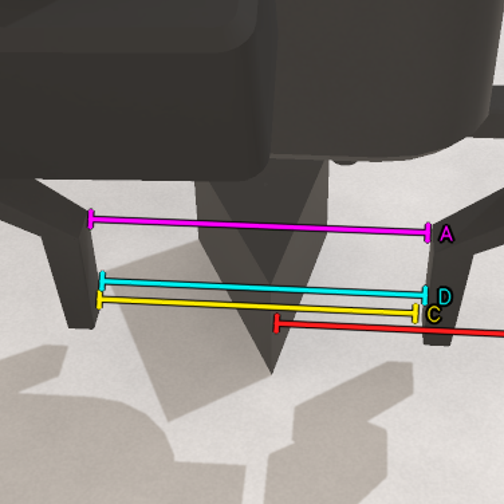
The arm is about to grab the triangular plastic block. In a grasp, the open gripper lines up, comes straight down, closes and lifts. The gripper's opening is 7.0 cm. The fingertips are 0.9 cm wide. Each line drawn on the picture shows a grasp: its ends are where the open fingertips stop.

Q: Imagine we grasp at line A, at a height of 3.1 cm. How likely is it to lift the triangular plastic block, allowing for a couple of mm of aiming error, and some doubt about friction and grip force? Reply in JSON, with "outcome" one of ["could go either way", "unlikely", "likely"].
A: {"outcome": "unlikely"}
